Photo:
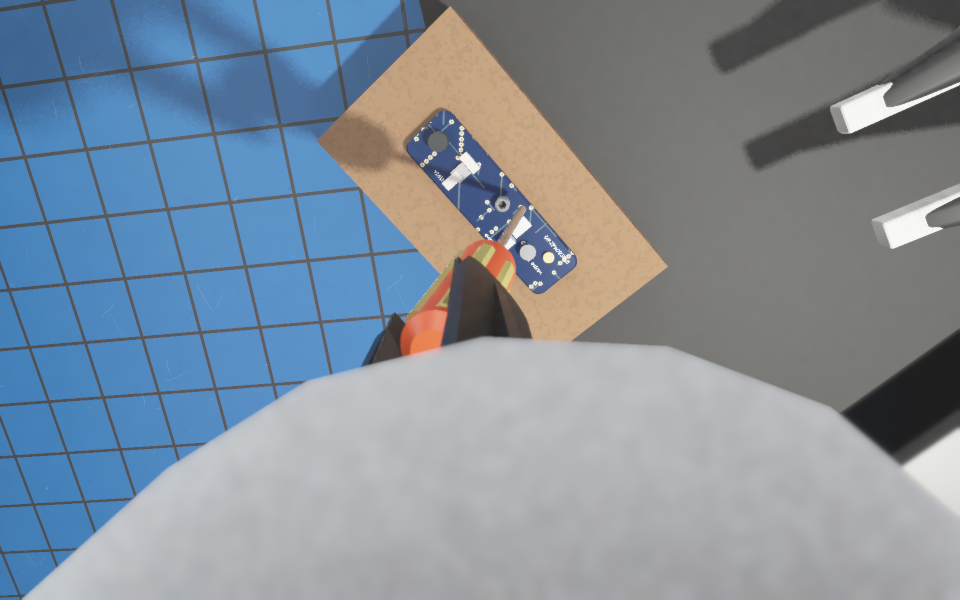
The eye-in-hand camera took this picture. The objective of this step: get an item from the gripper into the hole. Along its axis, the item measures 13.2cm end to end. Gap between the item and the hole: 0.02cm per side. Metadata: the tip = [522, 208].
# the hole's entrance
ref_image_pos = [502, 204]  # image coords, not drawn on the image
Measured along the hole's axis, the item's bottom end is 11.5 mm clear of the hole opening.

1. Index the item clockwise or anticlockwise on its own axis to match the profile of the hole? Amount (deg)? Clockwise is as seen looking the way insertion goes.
Unclear from this view: probably between 12° clockwise and 20° anticlockwise. I'd look again from closer, or from another side.
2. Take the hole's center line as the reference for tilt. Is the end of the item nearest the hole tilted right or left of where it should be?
right
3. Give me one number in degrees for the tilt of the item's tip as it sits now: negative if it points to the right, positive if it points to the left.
-6°
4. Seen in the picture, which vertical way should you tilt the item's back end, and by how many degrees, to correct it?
Up, 2°
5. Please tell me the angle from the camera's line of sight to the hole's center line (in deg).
11
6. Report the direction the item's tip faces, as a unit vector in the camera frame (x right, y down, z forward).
[0.19, -0.34, 0.92]
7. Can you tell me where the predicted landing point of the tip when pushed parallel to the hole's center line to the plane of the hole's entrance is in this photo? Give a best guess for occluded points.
[523, 203]
